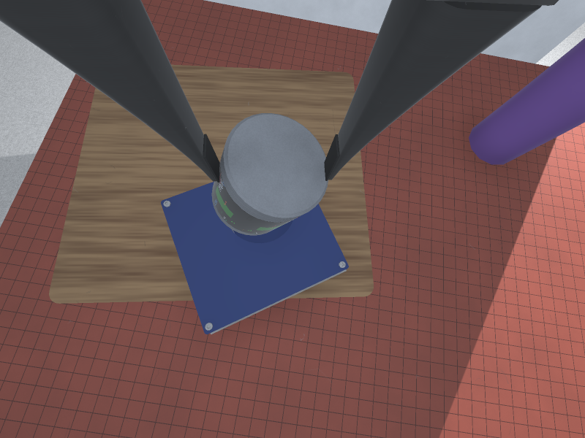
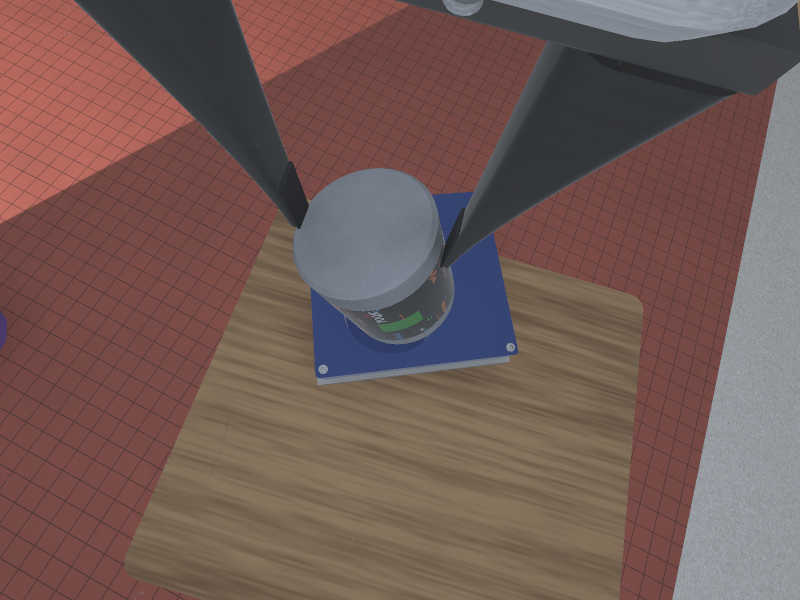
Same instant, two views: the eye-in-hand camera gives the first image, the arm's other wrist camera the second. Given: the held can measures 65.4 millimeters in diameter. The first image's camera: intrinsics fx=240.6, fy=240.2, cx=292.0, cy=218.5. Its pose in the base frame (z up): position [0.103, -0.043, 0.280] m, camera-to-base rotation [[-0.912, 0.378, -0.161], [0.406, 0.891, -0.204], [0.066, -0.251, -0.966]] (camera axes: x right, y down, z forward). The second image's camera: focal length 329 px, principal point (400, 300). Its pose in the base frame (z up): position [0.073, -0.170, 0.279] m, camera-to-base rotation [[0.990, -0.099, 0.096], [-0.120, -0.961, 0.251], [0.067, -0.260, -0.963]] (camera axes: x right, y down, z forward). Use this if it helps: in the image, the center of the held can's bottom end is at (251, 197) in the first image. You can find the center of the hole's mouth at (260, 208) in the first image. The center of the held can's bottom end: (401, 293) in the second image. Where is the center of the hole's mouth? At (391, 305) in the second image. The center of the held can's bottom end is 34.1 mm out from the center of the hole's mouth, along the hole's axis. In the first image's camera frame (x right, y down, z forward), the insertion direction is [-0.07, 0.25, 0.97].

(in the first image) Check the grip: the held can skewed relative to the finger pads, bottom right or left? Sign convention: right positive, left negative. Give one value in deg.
-19.2
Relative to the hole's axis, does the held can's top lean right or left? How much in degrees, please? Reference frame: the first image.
right, 18.1°
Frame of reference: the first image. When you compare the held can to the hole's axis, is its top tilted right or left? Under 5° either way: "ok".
right
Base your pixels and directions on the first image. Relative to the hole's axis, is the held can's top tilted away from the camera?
no
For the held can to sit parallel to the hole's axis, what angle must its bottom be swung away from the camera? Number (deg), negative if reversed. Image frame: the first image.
-6.9
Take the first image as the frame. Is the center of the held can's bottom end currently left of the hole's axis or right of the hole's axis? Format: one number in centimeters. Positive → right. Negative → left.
-0.51
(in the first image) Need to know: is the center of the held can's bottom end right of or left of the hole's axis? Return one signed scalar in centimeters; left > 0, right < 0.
0.51
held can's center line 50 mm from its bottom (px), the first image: (269, 176)
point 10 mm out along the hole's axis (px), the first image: (259, 205)
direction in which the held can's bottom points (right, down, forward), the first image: [-0.39, 0.20, 0.90]
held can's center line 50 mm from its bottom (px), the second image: (376, 253)
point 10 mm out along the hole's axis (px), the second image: (391, 302)
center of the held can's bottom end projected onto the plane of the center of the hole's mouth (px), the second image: (398, 306)
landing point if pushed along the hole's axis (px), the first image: (255, 209)
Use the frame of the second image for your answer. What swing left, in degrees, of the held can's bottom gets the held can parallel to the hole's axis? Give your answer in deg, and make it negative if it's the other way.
17.9
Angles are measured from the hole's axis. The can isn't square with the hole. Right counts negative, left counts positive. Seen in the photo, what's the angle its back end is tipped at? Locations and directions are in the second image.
17.9°
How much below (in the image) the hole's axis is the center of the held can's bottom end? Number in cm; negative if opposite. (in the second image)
0.08
